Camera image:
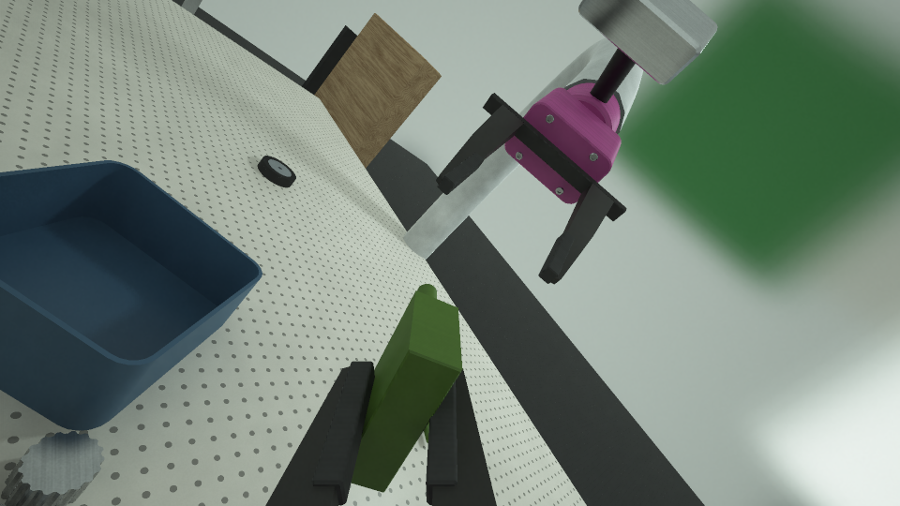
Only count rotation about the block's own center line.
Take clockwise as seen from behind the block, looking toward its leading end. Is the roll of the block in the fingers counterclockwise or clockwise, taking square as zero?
Clockwise

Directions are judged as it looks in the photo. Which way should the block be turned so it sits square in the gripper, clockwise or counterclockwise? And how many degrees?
Counterclockwise, 26.3°

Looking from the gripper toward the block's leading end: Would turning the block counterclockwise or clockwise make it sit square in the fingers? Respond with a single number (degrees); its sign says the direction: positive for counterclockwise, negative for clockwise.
+26.3
